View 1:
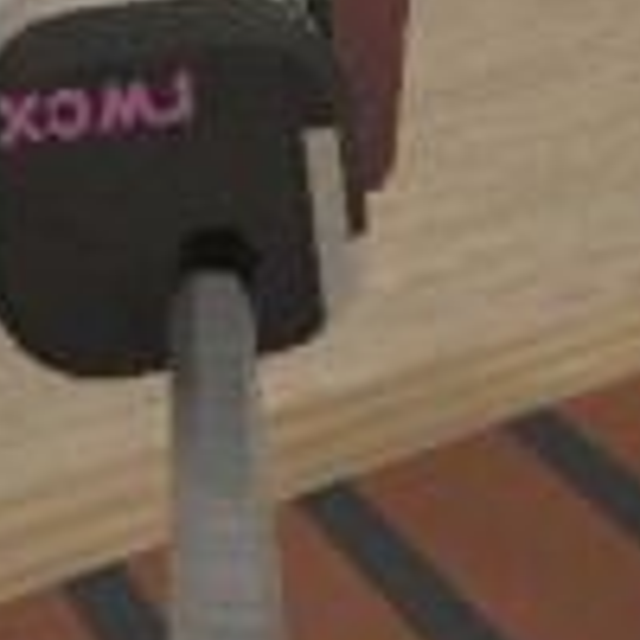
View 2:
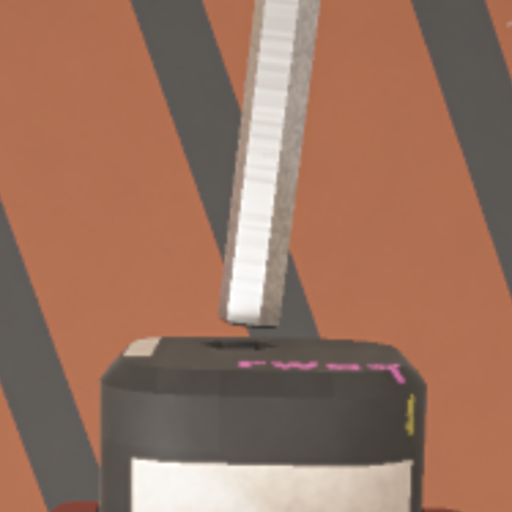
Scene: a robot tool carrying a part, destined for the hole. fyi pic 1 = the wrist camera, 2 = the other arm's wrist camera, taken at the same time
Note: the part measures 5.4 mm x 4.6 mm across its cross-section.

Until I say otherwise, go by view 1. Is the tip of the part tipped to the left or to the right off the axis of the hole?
right
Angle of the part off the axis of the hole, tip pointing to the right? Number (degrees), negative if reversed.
5.8
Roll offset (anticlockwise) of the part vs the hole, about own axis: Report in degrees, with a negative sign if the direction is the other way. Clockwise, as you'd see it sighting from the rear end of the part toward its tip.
-11.1
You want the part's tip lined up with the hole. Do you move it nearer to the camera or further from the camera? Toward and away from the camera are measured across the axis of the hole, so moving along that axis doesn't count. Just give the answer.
nearer
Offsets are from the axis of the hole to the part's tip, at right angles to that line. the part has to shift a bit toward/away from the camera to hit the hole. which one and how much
toward, 1.6 mm
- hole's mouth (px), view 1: [215, 268]
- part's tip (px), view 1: [211, 304]
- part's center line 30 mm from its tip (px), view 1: [225, 584]
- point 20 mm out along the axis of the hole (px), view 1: [263, 422]
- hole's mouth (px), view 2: [239, 345]
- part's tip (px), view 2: [247, 324]
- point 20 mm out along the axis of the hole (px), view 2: [243, 100]
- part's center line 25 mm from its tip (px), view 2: [285, 20]
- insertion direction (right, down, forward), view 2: [-0.02, 0.97, 0.22]
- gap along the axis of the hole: 1.6 mm
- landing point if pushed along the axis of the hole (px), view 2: [247, 342]
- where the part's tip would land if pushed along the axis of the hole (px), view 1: [208, 294]
